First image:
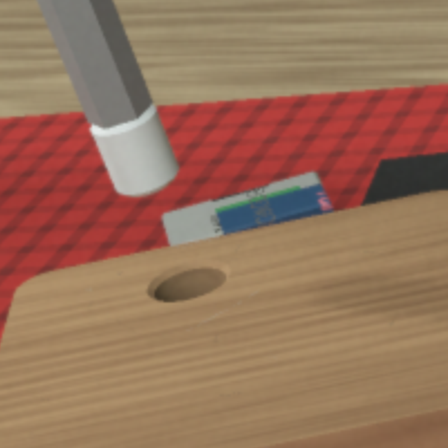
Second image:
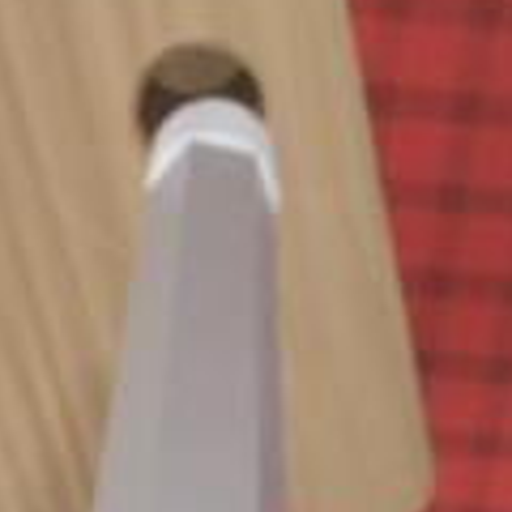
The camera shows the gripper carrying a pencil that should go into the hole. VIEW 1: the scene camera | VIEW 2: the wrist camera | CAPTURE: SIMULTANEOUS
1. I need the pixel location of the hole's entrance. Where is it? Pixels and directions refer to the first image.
(188, 280)
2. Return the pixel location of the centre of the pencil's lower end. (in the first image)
(149, 182)
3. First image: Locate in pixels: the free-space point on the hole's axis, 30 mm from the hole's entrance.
(136, 111)
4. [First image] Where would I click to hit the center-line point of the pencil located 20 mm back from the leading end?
(103, 68)
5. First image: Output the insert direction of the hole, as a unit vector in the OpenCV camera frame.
[0.18, 0.82, 0.54]
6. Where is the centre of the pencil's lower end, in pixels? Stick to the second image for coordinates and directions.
(214, 162)
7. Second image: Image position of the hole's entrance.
(202, 119)
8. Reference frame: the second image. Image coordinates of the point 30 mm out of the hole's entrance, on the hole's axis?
(215, 233)
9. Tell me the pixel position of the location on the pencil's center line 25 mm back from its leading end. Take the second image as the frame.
(208, 251)
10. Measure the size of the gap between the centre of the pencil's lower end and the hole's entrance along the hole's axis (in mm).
18
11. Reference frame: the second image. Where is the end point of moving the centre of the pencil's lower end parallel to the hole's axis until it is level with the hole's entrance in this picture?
(206, 100)
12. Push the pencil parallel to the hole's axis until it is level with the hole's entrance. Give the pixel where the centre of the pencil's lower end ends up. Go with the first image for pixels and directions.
(180, 280)
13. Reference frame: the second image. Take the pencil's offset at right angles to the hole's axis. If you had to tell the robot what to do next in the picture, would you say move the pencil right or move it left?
I'd say move it left.
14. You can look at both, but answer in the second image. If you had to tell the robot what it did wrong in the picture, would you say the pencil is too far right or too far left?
I'd say it's too far right.
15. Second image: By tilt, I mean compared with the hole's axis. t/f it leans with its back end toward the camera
true
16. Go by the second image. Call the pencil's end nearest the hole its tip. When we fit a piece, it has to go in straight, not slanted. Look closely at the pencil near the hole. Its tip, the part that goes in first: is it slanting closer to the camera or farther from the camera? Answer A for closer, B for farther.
B
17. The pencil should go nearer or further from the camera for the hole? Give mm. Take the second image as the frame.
Further, 2 mm.
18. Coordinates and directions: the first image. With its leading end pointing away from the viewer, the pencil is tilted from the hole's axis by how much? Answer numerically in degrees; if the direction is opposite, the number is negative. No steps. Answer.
2
